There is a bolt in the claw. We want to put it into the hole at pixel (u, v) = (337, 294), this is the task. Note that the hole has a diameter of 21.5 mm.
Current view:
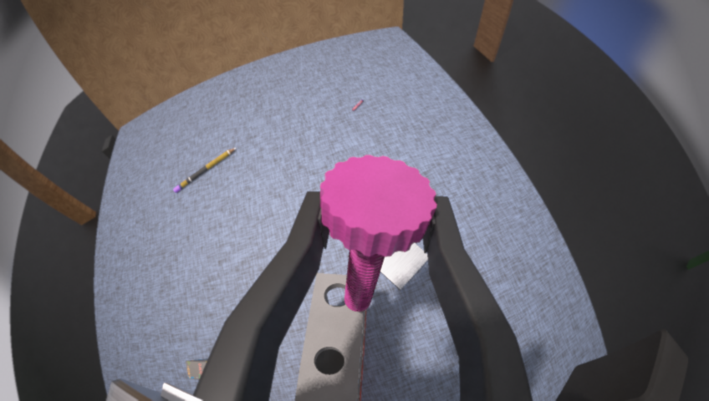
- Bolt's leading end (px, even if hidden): [357, 300]
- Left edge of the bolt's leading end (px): [345, 301]
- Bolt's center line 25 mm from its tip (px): [360, 284]
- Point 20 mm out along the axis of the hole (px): [335, 283]
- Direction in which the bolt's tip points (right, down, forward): [-0.07, 0.71, 0.70]
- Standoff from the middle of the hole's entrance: 11 mm
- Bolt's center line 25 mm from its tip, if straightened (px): [356, 284]
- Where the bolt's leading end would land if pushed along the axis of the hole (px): [358, 306]
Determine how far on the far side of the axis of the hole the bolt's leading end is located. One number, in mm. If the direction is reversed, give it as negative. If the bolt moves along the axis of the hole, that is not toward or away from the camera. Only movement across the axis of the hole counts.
-12
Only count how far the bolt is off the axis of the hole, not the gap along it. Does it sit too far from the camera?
No.
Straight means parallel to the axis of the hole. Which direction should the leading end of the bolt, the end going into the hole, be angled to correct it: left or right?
right
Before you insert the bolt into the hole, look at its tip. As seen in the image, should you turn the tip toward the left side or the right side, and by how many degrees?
The right side, 6 degrees
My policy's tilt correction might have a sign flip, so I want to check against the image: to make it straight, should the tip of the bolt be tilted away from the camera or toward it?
The tip should be tilted toward the camera.
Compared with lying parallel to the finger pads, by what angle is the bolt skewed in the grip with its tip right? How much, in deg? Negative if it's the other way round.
-6
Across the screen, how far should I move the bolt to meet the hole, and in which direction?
15 mm to the left
